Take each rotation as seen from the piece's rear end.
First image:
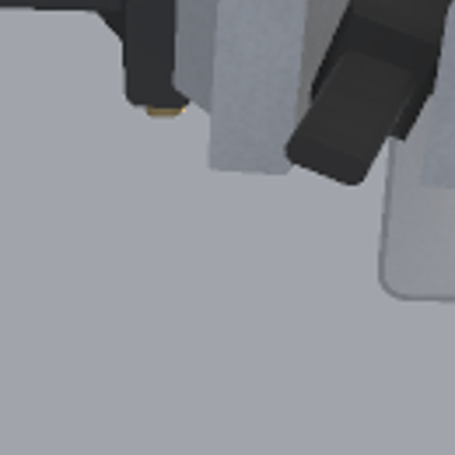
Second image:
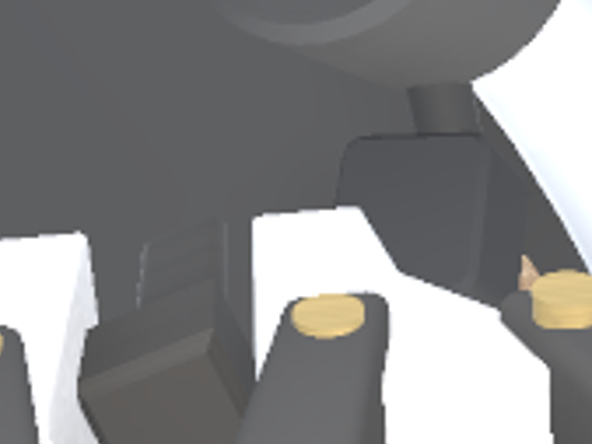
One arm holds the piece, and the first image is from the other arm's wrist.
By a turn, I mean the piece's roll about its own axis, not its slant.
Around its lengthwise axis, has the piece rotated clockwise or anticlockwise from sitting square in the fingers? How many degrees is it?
18° anticlockwise

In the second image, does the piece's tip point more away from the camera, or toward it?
Away
